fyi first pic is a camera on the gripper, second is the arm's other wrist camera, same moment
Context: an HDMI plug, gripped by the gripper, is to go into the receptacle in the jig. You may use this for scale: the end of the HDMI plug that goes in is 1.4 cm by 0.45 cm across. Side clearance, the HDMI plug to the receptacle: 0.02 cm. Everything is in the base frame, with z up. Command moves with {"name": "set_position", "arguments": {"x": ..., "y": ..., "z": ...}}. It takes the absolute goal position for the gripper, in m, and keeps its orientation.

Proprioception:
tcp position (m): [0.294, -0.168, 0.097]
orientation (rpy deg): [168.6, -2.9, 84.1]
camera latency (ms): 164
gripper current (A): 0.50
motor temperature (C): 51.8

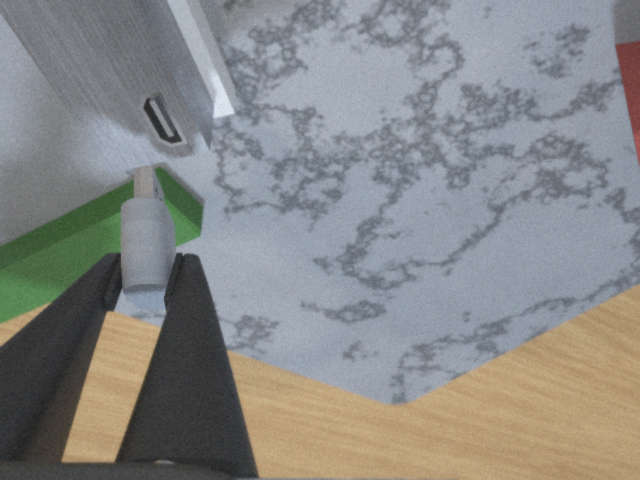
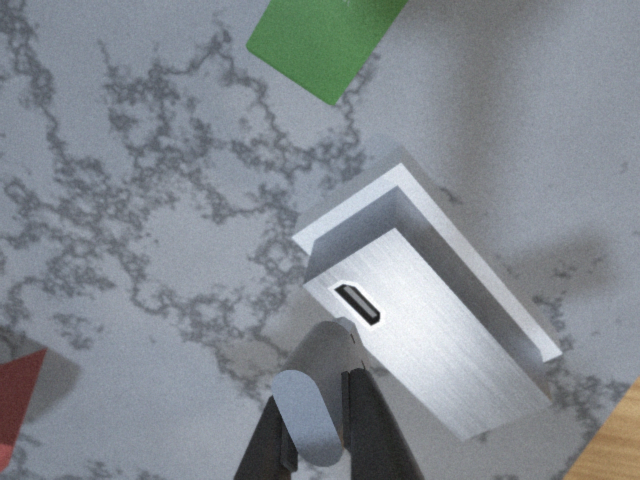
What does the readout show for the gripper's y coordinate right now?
-0.168 m
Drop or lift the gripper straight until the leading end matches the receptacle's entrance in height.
{"name": "set_position", "arguments": {"x": 0.294, "y": -0.168, "z": 0.079}}
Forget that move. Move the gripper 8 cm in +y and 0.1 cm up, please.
{"name": "set_position", "arguments": {"x": 0.294, "y": -0.088, "z": 0.098}}
